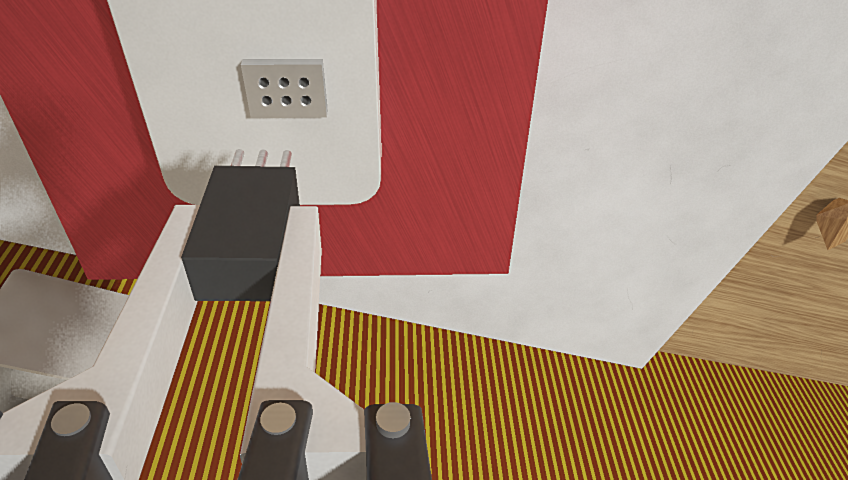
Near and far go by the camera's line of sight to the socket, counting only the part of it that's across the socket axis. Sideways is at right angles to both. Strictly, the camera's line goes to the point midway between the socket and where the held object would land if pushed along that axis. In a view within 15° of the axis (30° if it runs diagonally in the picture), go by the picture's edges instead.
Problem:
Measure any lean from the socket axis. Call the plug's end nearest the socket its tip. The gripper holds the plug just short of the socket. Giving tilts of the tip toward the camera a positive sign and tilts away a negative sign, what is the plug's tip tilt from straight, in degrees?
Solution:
+2.0°
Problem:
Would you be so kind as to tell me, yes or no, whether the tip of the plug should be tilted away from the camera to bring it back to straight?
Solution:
Yes
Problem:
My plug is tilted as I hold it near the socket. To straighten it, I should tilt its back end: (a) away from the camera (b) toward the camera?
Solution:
b
